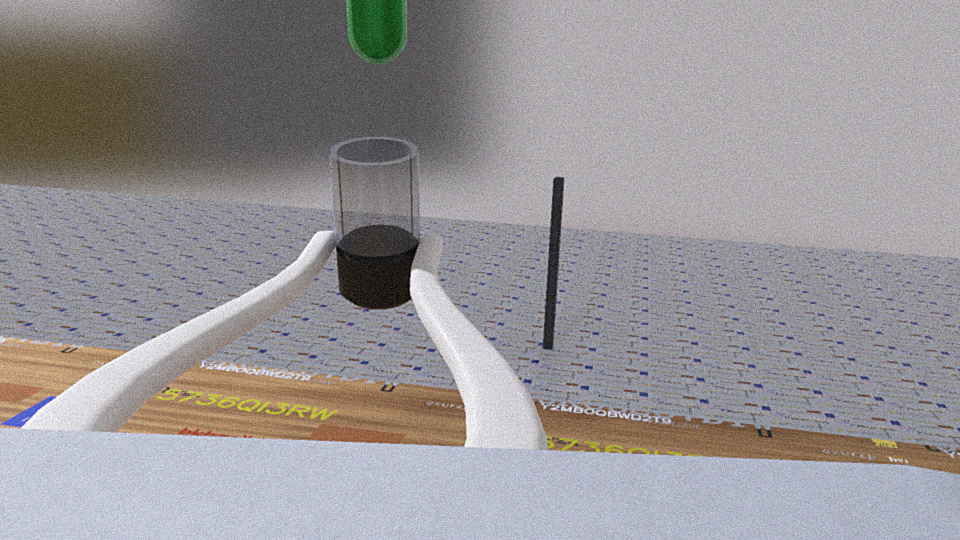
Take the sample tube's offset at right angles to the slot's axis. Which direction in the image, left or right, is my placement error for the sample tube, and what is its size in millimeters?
Right, 1.7 mm

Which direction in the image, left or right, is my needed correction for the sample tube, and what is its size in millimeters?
Left, 1.7 mm

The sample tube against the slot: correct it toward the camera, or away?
toward the camera
